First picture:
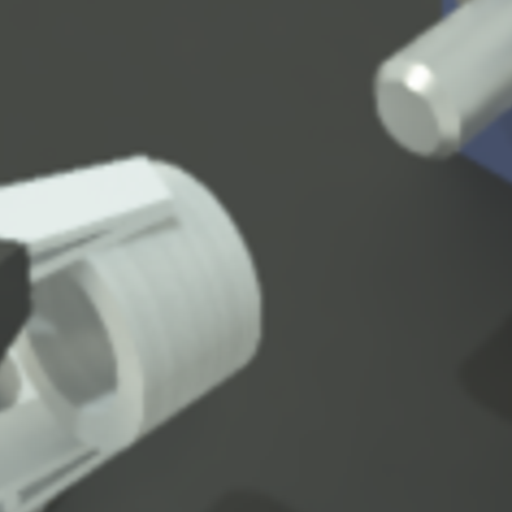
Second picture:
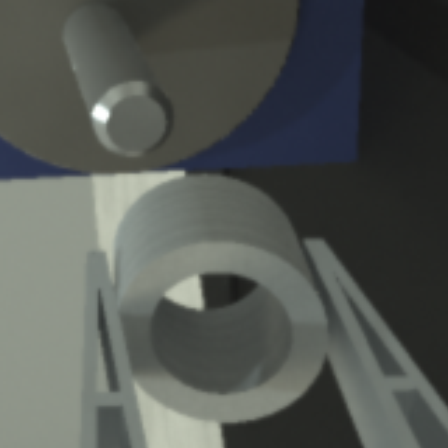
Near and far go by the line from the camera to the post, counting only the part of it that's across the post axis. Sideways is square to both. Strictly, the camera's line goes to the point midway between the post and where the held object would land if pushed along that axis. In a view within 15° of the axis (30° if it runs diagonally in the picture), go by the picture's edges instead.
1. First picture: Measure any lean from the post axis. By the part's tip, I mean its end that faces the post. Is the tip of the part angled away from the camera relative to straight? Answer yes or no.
yes

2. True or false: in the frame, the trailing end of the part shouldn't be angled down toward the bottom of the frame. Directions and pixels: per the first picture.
False

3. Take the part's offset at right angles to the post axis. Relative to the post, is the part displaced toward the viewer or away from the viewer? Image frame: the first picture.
Away from the viewer
